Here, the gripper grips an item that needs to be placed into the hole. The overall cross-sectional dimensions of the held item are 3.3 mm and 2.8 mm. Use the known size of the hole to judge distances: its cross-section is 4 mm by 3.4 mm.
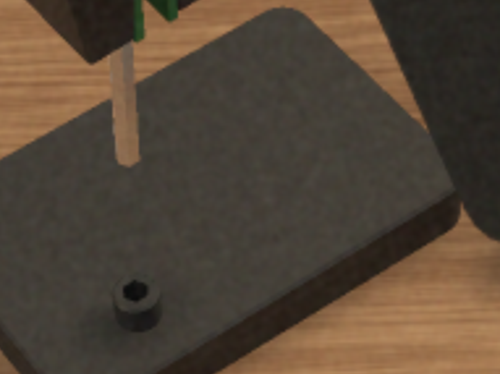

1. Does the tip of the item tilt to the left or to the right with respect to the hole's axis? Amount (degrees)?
3° left
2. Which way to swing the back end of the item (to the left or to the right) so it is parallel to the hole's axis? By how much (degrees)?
3° left
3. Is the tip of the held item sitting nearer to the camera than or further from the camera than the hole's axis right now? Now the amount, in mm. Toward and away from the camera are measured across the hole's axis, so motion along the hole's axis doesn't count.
1.3 mm further
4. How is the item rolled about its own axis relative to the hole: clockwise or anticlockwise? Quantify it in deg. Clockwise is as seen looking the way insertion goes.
Hard to tell from this view: probably between 4° clockwise and 29° anticlockwise. A closer look or another angle would help.
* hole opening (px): [135, 291]
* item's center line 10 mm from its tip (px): [123, 99]
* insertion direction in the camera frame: [0.06, 0.48, 0.88]
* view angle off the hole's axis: 39°
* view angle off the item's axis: 44°
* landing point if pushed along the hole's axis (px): [146, 282]
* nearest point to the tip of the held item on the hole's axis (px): [115, 168]
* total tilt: 4°
